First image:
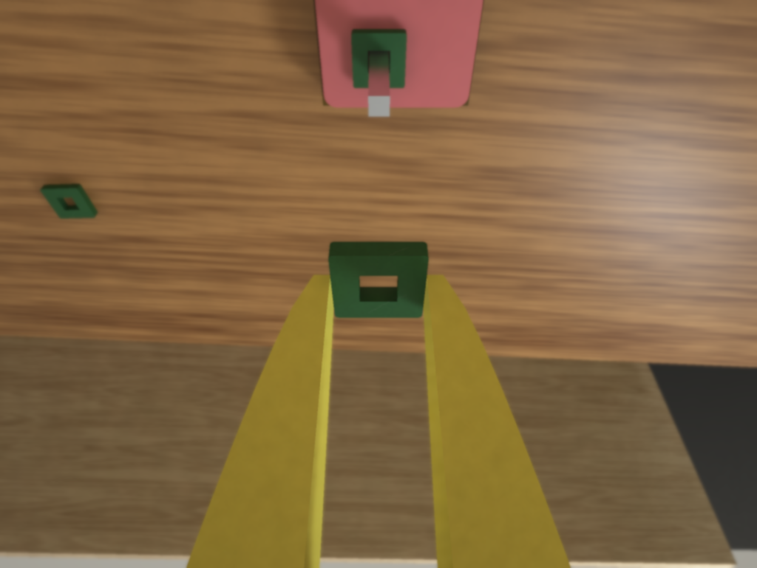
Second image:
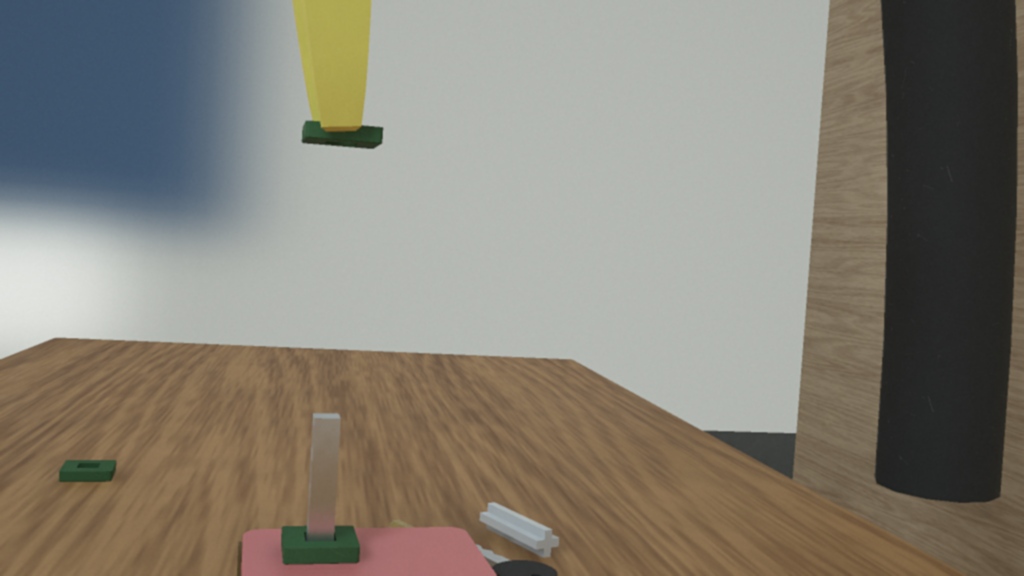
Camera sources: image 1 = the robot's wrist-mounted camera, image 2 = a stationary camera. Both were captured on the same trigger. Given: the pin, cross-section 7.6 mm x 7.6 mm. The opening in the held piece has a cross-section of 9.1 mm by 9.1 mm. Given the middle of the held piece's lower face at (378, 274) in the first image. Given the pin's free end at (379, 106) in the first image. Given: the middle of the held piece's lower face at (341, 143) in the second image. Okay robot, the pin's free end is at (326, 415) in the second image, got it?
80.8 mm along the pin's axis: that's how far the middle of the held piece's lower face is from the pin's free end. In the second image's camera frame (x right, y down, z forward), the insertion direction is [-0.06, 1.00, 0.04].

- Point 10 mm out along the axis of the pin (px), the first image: (379, 120)
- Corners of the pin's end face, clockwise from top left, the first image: (368, 96), (389, 96), (389, 116), (368, 116)
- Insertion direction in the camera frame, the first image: [0.00, -0.75, 0.66]
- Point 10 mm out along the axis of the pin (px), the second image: (328, 382)
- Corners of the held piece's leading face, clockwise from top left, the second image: (305, 137), (382, 143), (373, 149), (301, 143)
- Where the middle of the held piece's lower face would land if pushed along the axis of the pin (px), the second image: (325, 415)
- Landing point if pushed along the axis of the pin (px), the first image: (378, 107)

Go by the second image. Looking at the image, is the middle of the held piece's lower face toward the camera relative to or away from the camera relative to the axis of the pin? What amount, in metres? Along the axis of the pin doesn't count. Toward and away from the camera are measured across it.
0.0002 m away
